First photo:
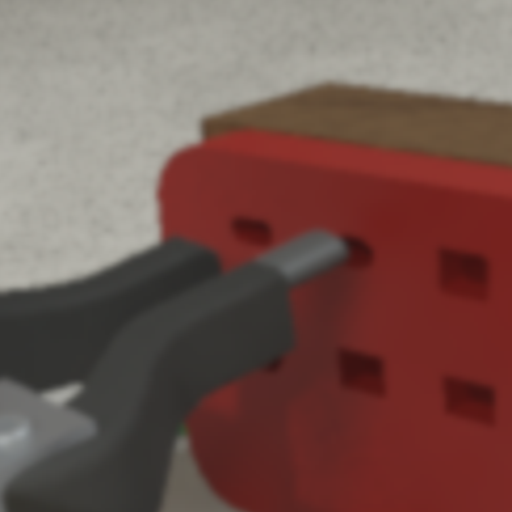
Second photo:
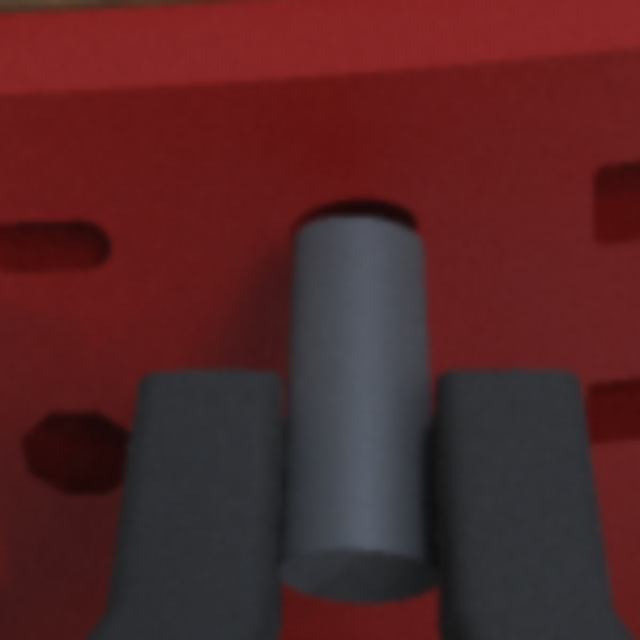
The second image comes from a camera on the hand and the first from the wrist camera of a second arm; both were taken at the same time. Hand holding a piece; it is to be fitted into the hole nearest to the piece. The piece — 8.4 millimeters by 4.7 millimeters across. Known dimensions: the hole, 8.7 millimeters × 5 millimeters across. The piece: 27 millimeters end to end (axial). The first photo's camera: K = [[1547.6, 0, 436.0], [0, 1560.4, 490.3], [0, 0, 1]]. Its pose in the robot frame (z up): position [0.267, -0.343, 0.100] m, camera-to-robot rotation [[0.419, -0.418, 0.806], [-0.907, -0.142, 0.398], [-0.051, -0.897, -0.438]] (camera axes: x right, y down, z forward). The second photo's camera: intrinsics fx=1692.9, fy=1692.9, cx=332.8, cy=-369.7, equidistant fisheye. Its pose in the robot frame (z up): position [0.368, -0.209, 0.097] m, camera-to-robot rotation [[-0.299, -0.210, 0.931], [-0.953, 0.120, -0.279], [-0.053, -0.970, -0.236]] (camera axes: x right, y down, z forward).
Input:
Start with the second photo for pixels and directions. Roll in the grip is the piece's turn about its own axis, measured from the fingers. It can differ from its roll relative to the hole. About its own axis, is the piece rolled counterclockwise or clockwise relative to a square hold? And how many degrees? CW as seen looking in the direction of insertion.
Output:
6° clockwise
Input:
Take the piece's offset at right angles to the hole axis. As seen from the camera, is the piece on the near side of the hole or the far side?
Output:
near
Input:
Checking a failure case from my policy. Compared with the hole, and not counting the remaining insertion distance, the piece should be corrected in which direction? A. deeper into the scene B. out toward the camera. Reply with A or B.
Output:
A
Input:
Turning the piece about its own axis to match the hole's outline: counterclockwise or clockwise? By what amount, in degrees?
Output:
9° counterclockwise
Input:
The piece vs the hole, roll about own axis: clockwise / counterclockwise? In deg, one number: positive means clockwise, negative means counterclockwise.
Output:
9
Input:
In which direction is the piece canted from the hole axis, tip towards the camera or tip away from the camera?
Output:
towards
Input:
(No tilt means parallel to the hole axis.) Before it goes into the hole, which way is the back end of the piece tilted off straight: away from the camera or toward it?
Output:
The back end is tilted 6° away from the camera.
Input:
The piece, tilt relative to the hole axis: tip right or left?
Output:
right
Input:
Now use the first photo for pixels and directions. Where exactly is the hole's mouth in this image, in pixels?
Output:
[352, 252]
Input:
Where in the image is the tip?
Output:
[327, 246]
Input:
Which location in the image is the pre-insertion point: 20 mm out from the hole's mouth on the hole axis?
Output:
[256, 290]
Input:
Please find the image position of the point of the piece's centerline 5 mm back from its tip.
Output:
[302, 259]
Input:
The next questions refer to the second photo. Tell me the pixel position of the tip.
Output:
[358, 245]
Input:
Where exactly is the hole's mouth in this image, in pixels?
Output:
[353, 229]
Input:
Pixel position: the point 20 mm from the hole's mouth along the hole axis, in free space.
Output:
[378, 416]
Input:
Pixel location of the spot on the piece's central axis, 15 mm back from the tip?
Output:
[358, 410]
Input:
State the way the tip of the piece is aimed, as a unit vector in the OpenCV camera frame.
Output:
[0.01, -0.34, 0.94]
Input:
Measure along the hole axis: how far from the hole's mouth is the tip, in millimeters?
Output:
5.1 mm
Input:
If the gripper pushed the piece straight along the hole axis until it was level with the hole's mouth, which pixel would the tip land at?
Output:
[352, 202]
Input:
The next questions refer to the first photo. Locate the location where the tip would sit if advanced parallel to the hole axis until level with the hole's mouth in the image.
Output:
[351, 237]
